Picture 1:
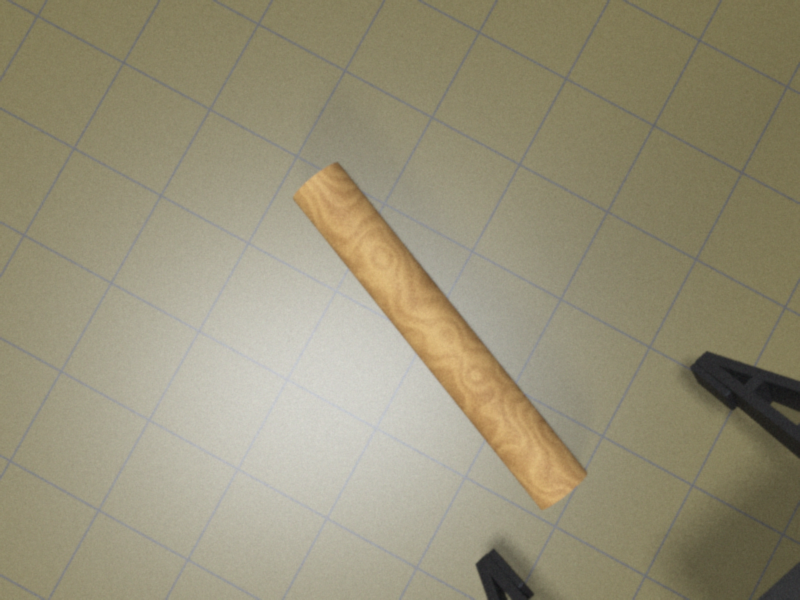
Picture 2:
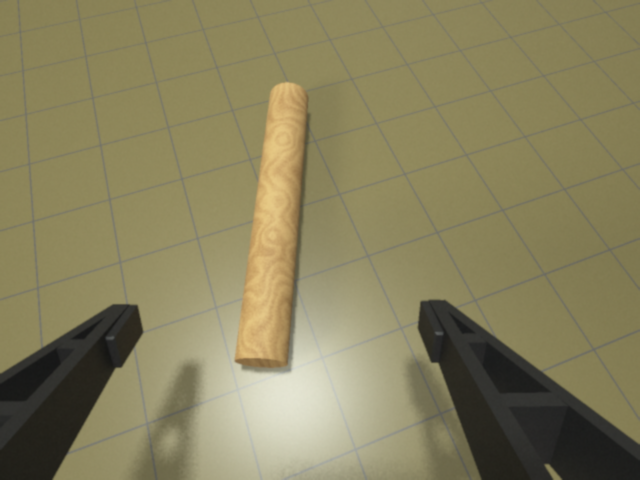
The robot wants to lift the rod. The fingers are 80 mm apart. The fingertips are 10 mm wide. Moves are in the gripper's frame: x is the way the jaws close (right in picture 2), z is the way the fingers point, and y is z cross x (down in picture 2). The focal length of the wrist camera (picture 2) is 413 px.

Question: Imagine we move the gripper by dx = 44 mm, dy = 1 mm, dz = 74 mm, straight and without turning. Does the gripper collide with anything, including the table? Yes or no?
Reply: Yes
